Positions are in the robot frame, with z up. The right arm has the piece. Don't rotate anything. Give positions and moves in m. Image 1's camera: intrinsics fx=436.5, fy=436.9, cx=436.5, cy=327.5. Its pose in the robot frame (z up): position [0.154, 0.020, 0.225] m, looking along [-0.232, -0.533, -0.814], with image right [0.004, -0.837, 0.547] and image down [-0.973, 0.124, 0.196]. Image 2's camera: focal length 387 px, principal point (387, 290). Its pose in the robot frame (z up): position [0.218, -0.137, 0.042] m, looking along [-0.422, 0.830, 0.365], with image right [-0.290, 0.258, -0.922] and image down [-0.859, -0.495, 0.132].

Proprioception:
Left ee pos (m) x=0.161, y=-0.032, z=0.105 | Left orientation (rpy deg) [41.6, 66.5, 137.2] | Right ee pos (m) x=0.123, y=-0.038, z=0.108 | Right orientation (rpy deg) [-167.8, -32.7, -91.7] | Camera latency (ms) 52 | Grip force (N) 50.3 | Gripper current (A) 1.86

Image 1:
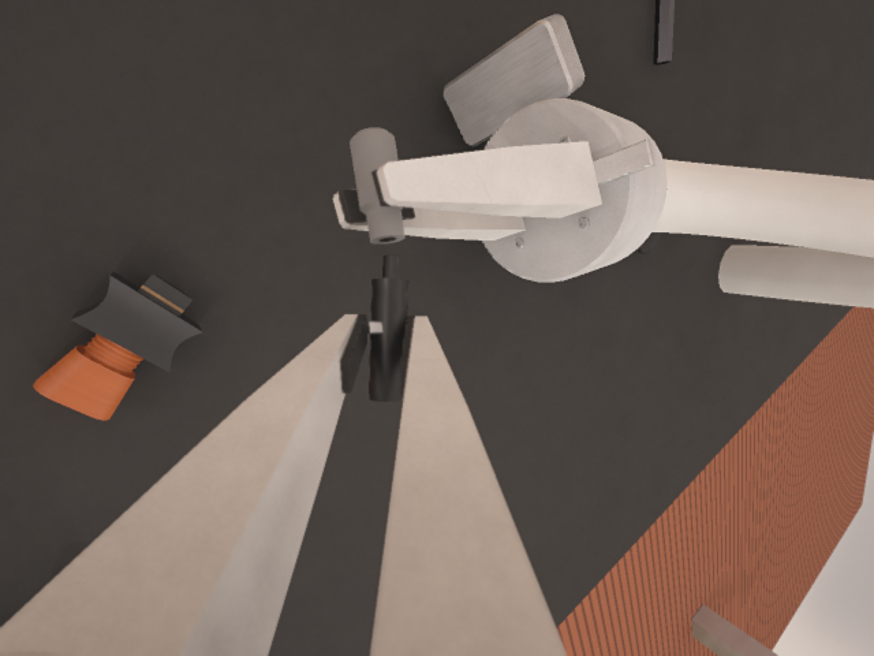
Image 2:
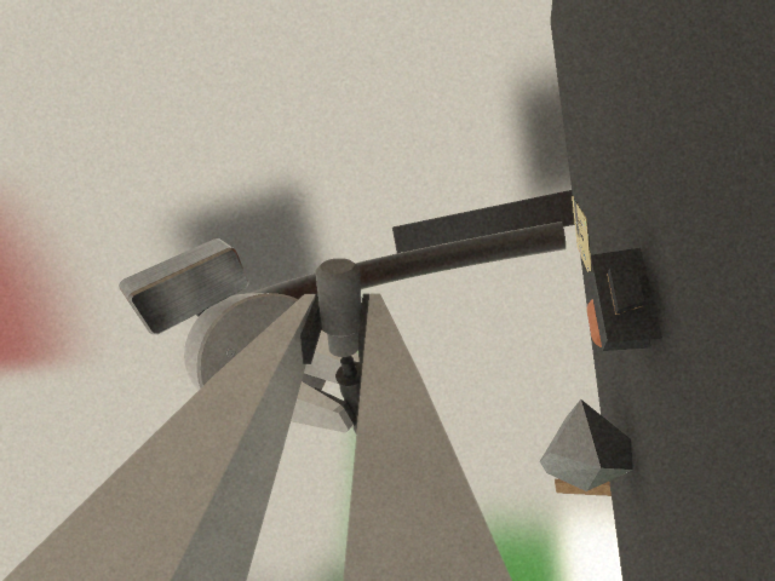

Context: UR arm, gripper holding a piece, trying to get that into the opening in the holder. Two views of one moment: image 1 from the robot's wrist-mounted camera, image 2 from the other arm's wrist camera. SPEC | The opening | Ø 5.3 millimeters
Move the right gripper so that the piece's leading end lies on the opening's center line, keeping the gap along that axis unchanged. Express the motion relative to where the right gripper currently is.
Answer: x=0.000, y=0.001, z=0.001
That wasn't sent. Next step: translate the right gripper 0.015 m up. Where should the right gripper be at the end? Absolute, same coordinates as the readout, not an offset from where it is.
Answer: x=0.123, y=-0.038, z=0.123
